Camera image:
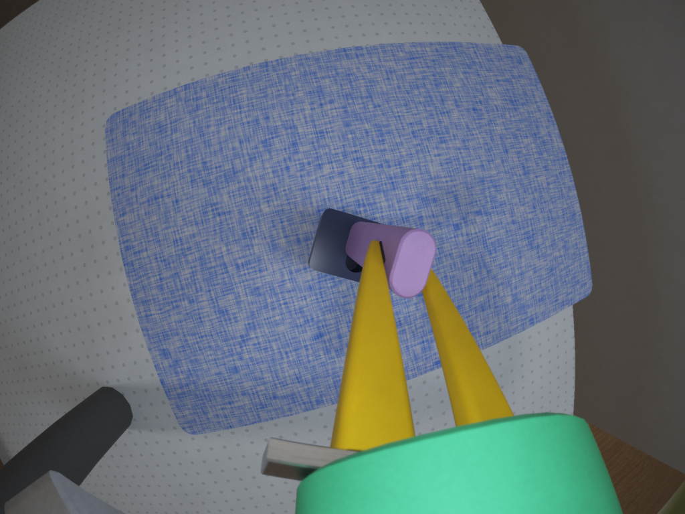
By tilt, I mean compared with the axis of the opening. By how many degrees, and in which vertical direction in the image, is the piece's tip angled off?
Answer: 7° up
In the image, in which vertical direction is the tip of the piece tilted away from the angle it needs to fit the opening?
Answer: Up
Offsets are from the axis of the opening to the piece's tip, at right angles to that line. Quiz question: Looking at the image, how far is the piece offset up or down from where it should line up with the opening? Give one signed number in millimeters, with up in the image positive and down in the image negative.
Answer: +11.4 mm
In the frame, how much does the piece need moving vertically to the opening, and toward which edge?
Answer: 11.4 mm, toward the bottom edge
